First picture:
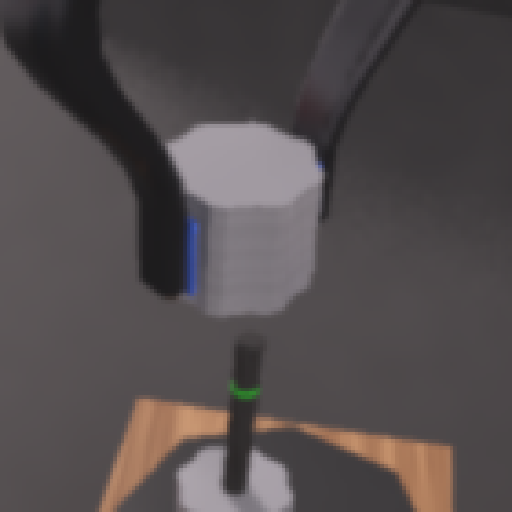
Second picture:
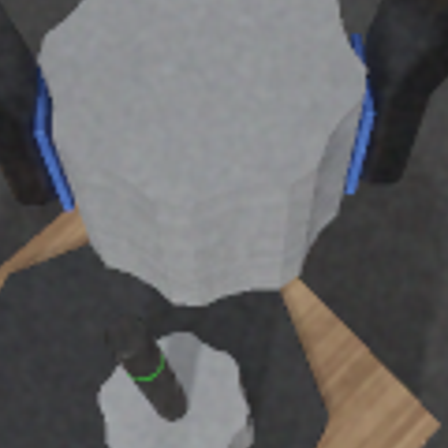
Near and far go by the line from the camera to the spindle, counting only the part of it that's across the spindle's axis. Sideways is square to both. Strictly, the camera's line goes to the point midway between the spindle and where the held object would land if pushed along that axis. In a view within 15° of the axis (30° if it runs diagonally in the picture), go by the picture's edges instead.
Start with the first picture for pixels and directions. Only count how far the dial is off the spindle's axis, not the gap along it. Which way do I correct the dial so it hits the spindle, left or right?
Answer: right
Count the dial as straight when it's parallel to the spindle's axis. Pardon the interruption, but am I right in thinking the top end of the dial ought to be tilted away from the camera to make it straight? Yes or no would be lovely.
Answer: Yes
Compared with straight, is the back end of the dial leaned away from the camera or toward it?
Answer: Toward the camera
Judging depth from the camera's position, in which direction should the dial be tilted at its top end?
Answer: Away from the camera's position
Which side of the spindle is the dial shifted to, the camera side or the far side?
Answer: The camera side, 16.2 mm.
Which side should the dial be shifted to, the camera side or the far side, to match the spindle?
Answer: The far side, 16.2 mm.
